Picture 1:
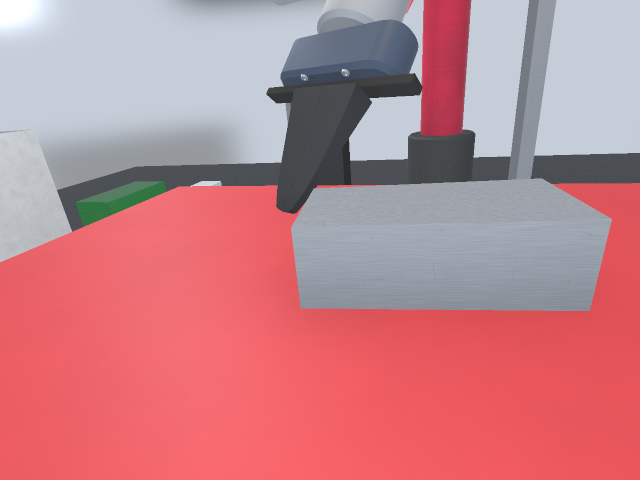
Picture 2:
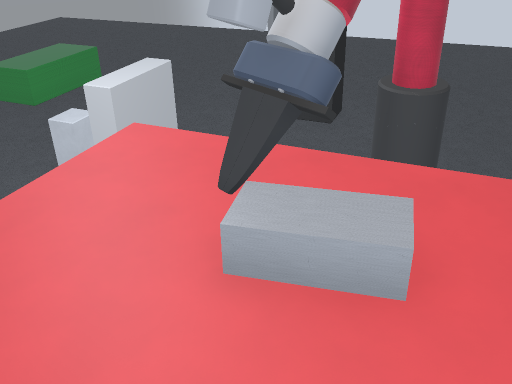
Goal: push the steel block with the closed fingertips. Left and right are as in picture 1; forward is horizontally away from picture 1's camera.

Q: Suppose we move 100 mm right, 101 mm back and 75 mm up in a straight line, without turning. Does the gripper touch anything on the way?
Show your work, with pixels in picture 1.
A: Path of the gripper's tip: (285, 211) to (585, 38)
Height above the table: 24 mm to 99 mm
After 12 mm, a finger hits the steel block at (314, 188).
Answer: Yes.
